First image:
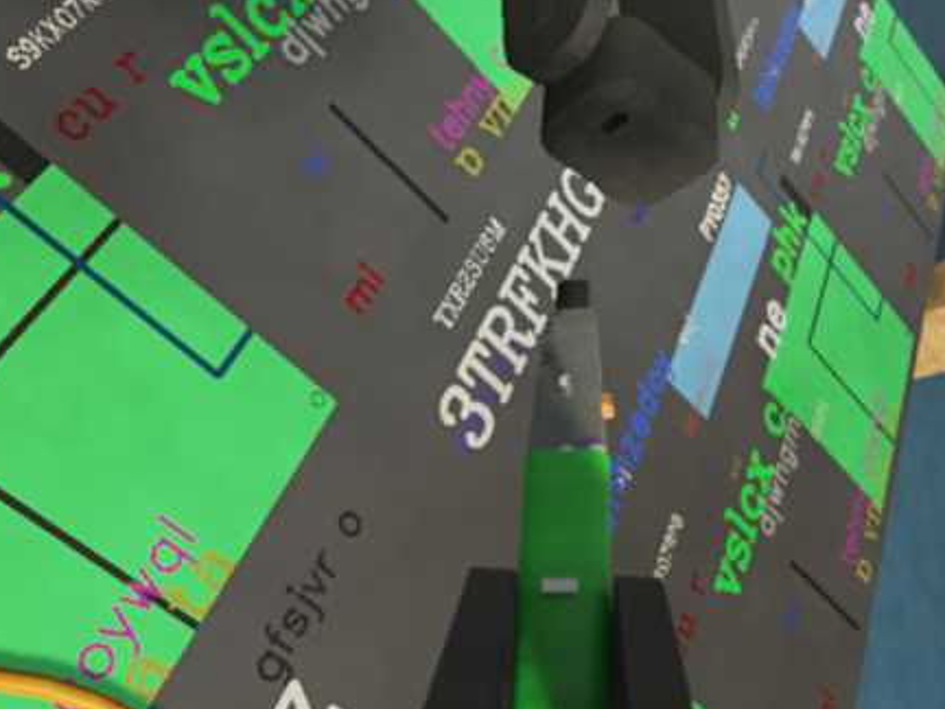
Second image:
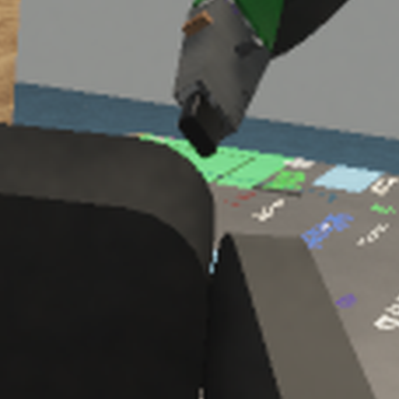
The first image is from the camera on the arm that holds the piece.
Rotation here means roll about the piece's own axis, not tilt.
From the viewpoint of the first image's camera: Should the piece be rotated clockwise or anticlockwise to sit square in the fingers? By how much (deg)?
Clockwise, 9 degrees
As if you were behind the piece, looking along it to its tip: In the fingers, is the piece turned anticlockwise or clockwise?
Anticlockwise
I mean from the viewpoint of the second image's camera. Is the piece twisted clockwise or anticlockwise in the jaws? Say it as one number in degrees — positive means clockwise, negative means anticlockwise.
+9
